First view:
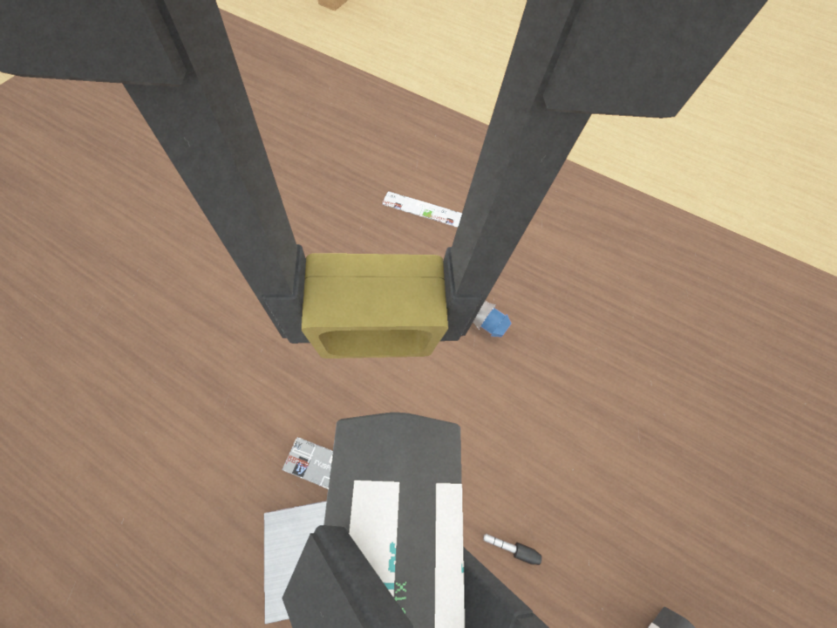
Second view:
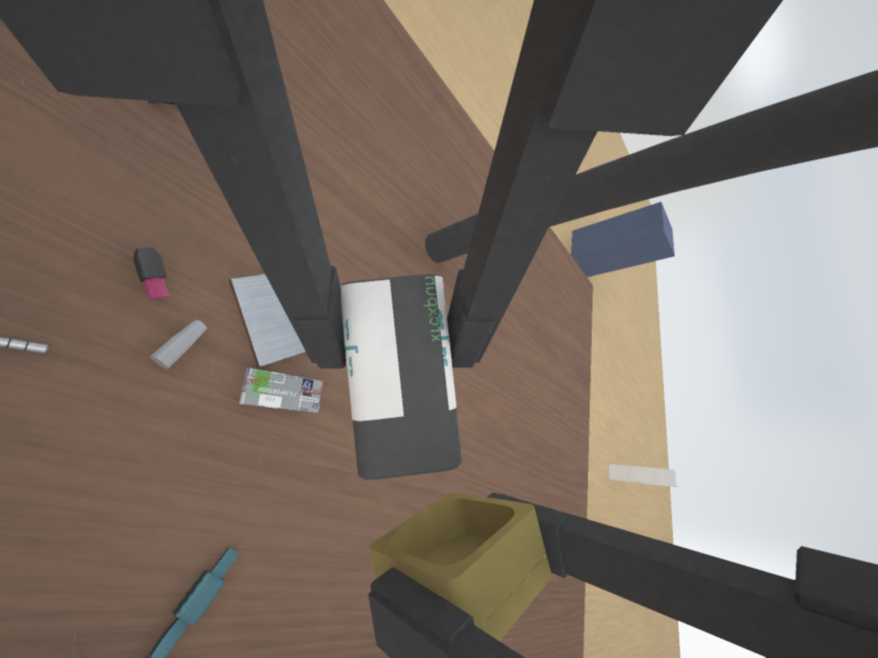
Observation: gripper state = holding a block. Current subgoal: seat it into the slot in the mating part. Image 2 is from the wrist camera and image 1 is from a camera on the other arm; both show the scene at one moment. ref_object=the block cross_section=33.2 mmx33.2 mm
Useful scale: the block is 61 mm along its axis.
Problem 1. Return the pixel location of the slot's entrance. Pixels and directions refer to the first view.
[376, 344]

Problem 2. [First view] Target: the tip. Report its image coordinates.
[399, 422]

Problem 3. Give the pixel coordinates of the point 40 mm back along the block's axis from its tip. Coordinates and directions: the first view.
[391, 565]

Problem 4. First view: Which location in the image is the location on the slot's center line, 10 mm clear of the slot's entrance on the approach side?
[376, 373]

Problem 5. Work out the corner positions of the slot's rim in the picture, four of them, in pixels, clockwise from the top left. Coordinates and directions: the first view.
[314, 330], [436, 329], [422, 354], [329, 356]

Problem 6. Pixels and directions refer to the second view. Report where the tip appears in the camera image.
[411, 459]

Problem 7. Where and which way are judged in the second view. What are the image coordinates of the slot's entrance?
[451, 526]

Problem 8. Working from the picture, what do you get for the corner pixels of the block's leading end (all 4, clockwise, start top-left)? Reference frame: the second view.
[372, 451], [453, 442], [461, 469], [357, 481]

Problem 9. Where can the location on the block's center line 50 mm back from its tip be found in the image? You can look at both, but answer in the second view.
[396, 315]

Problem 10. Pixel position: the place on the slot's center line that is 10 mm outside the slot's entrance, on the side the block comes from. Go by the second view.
[444, 497]

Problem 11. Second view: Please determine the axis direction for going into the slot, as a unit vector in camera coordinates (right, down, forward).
[0.24, 0.97, -0.05]

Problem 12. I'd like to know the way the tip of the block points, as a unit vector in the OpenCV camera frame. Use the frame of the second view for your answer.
[0.11, 0.99, -0.04]

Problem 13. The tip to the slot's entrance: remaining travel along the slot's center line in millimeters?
26.4 mm

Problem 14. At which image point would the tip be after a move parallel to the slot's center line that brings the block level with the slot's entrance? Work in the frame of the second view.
[430, 535]

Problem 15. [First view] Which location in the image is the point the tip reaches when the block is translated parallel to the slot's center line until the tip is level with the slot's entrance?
[397, 346]

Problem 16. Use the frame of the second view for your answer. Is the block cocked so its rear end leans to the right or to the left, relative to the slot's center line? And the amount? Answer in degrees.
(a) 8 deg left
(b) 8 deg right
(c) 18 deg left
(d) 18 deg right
b

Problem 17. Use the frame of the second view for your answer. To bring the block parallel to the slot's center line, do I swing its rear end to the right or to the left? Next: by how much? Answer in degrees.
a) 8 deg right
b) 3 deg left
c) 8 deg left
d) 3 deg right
c

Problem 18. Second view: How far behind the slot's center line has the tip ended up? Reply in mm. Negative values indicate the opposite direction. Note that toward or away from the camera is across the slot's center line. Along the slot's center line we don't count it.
-1.9

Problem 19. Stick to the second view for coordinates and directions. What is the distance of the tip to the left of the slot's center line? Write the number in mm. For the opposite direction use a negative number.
7.9

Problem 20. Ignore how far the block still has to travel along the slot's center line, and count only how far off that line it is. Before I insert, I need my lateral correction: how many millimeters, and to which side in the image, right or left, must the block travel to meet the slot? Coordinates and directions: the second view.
7.9 mm, right

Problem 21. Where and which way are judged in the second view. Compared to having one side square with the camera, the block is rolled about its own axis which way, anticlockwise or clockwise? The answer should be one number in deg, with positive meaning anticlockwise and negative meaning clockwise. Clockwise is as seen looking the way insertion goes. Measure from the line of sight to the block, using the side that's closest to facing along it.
-4

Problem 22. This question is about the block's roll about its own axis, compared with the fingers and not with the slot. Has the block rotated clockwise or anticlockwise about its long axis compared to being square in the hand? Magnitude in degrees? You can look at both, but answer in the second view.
Clockwise, 4 deg

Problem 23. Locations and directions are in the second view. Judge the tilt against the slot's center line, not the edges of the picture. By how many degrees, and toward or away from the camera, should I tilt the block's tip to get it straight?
2 degrees, toward the camera.

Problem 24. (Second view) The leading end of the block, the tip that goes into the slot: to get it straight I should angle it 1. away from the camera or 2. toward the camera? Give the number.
2

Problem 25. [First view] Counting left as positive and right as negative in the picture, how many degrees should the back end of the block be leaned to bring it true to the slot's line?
-5°

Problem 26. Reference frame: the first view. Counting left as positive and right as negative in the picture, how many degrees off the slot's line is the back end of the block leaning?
5°
